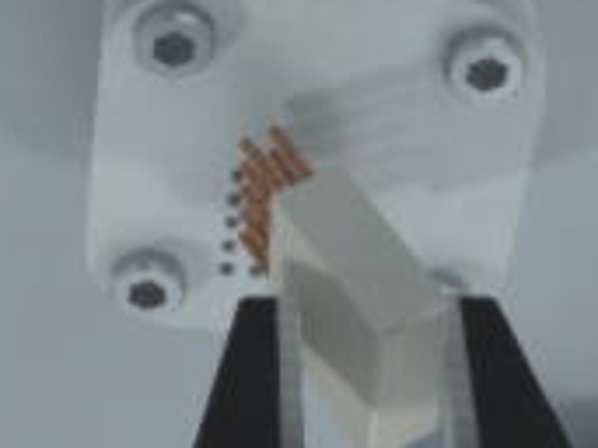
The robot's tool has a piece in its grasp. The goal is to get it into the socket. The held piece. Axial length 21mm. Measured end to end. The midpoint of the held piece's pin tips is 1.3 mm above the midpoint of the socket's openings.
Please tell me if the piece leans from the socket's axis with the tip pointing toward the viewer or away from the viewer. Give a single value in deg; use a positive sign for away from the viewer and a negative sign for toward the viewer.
-4.1
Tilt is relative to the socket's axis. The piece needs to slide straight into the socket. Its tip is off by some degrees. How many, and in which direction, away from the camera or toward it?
4.1 degrees, toward the camera.
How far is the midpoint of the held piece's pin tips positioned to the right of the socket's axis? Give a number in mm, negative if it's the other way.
1
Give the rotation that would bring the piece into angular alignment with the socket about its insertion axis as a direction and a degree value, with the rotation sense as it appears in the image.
clockwise 5.8 deg
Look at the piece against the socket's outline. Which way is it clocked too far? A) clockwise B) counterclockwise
B
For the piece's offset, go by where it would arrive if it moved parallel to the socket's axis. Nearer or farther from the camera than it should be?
nearer
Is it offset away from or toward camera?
Toward
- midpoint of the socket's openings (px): [248, 224]
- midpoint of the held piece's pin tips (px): [257, 183]
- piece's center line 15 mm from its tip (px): [360, 320]
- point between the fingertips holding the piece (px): [366, 315]
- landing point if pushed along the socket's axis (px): [257, 171]
